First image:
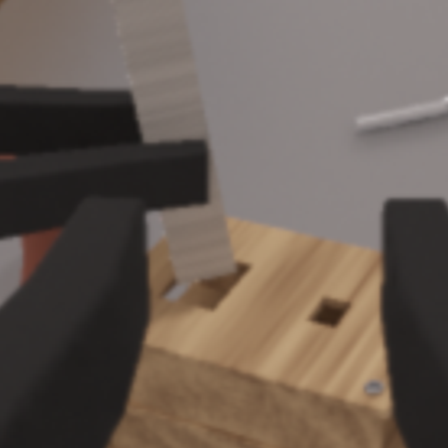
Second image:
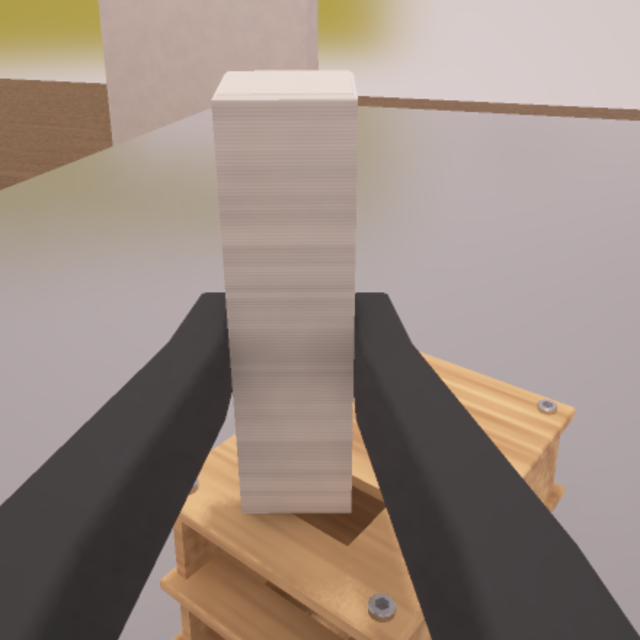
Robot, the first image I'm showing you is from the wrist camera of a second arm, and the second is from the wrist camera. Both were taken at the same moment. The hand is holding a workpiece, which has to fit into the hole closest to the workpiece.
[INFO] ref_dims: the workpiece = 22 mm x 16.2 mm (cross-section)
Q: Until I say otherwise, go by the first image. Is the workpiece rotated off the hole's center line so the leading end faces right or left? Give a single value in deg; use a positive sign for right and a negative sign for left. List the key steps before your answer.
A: Leading end at [201, 258]
50 mm back along its center line: [166, 99]
If it were straight, that would be at [186, 96]
The difference has a component of 19.8 px left
At about 3.92 px/mm, that's 19.8 / 3.92 = 5.1 mm
Its top leans asin(5.1 / 50) = 6° that way, so its leading end points right
Answer: 6

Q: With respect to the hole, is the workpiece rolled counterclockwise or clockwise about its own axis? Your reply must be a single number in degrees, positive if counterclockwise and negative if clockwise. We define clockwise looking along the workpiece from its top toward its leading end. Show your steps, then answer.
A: Across its leading end, its midline runs from [175, 264] to [227, 252]
Matched to the hole, that would run from [178, 254] to [224, 262]
So it's rolled about 38° counterclockwise
Answer: 38

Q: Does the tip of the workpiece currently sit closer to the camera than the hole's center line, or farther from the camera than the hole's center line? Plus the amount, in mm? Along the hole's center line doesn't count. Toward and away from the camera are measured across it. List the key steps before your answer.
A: The first image: leading end at [201, 258], hole at [206, 280]
The second image: leading end at [297, 484], hole at [327, 496]
Let g be the gap along the axis, d the offset away from the first image's camera, and s the offset to the right in the first image
s ≈ -0.7 mm
In the first image it looks 6.1 mm out along the axis: 0.82 g + 0.58 d = 6.1
In the second image it looks -6.4 mm across the axis (right is positive): -1.0 d + 0.09 s = -6.4
Solving: g = 3.0 mm, d = 6.3 mm
Answer: 6.3 mm farther
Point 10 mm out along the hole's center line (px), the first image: [203, 250]
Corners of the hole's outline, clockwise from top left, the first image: [199, 251], [253, 265], [213, 311], [157, 296]
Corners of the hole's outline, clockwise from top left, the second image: [260, 495], [311, 454], [395, 497], [347, 546]
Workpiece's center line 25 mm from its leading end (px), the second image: [295, 390]
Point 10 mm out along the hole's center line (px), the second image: [328, 457]
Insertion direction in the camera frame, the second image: [0.00, 0.94, 0.33]
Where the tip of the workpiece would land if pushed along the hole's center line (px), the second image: [297, 496]
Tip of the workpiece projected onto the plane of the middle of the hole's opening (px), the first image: [202, 267]

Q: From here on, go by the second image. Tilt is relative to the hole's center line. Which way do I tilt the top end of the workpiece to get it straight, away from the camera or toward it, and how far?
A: Away from the camera, 6 degrees
